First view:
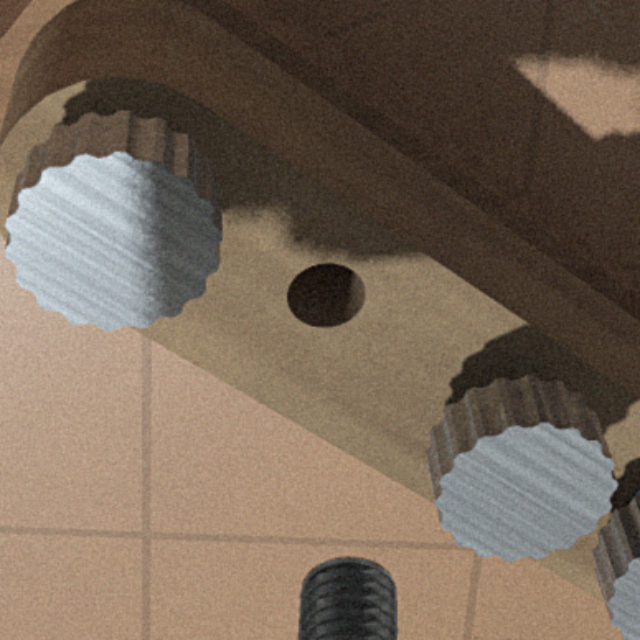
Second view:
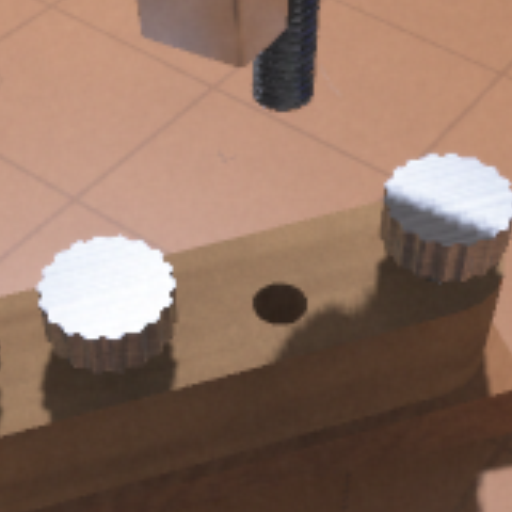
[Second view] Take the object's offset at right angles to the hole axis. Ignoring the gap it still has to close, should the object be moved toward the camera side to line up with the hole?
Yes

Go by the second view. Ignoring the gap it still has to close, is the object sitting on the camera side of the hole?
No

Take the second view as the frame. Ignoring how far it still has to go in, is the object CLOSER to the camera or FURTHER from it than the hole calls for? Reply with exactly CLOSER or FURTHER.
FURTHER

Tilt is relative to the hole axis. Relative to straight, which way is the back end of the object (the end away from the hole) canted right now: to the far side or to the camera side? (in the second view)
Far side
